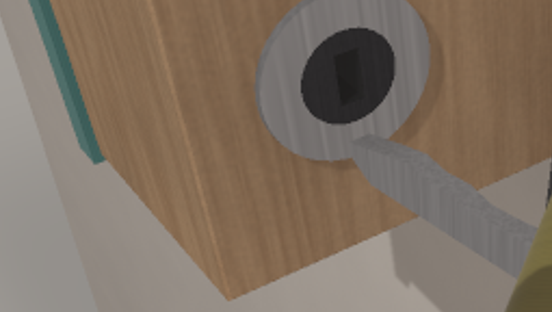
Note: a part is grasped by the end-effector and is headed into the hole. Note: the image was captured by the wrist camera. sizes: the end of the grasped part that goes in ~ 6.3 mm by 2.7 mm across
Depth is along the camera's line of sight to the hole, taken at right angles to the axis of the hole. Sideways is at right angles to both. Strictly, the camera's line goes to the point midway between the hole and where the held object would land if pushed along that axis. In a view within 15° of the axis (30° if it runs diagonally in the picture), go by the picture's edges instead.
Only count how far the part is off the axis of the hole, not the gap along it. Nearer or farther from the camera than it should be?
nearer
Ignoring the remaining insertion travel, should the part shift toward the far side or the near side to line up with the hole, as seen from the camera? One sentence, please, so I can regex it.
It should shift toward the far side.
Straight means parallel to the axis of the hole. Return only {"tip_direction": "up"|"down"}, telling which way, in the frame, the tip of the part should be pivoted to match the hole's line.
{"tip_direction": "up"}
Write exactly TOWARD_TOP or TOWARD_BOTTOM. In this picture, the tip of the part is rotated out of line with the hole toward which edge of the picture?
TOWARD_BOTTOM
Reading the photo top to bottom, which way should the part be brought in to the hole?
Toward the top
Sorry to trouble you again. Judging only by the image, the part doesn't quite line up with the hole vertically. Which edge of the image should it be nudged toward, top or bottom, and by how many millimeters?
Top, 5.0 mm
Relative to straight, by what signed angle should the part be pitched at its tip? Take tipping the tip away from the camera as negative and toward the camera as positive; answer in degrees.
-5°
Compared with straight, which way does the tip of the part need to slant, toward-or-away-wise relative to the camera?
Away from the camera
